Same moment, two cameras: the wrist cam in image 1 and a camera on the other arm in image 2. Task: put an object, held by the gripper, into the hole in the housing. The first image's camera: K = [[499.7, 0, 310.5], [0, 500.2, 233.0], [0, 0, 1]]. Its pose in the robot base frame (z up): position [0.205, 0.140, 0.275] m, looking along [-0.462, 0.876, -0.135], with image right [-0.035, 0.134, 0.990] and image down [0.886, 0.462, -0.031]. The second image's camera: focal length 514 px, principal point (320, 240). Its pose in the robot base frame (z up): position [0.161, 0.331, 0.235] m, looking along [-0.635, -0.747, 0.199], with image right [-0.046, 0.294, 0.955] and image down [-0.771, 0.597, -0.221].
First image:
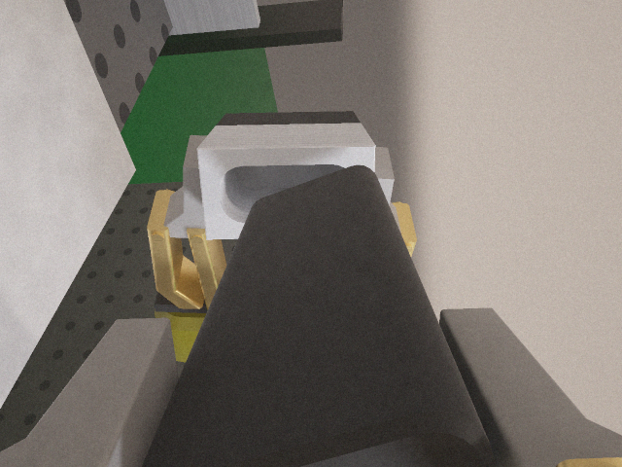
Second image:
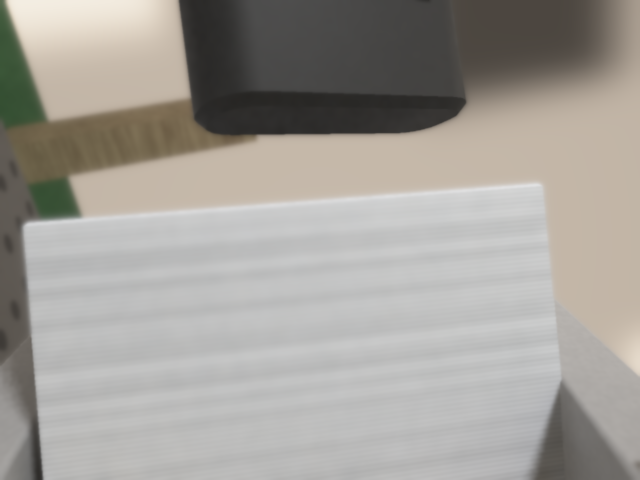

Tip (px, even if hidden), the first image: (314, 204)
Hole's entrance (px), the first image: (288, 194)
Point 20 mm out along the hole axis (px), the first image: (286, 215)
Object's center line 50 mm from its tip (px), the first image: (312, 276)
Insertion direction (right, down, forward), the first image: [-0.02, -0.38, 0.92]
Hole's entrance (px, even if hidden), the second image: (289, 212)
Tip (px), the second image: (341, 122)
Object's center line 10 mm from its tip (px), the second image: (331, 52)
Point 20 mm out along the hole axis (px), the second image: (276, 67)
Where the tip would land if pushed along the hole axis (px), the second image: (348, 207)
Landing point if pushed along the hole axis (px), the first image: (313, 192)
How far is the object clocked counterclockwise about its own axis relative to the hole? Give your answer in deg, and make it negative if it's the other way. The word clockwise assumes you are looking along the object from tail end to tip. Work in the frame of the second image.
20
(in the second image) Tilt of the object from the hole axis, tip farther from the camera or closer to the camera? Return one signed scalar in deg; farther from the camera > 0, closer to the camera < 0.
-1
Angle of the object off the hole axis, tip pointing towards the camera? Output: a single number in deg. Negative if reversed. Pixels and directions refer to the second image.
1
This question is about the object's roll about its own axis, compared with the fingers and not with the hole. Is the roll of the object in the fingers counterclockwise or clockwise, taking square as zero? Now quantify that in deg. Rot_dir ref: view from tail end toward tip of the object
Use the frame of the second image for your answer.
Counterclockwise, 19 degrees
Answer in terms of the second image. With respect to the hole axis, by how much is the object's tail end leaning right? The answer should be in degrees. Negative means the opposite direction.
-3
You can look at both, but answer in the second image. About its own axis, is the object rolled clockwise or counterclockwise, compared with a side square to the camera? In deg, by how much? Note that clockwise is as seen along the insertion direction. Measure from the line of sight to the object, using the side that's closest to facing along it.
Counterclockwise, 31 degrees
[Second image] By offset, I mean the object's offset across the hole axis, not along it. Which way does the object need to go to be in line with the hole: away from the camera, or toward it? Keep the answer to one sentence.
It needs to go toward the camera.
